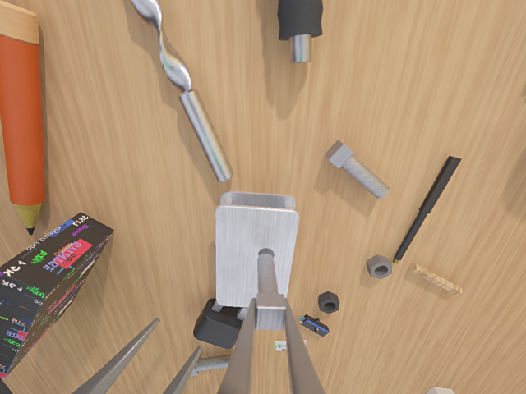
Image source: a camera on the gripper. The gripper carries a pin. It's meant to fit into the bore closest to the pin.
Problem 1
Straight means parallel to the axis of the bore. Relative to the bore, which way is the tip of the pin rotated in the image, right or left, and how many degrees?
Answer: Left, 3 degrees
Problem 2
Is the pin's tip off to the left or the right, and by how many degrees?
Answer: The left, 3°
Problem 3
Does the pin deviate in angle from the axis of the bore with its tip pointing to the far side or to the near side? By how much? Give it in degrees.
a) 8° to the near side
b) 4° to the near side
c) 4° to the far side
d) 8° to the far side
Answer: d
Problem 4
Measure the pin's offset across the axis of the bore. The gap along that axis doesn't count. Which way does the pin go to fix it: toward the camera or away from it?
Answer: Away from the camera, 4.4 mm.
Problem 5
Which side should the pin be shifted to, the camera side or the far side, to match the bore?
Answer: The far side, 4.4 mm.
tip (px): (265, 260)
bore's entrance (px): (266, 254)
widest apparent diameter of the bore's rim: 17 px
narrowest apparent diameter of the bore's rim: 13 px
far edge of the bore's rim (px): (266, 261)
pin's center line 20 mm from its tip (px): (267, 281)
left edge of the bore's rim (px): (257, 254)
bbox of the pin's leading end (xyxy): [257, 253, 273, 267]
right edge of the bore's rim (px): (274, 254)
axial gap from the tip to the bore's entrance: 11.1 mm
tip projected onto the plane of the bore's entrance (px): (265, 249)
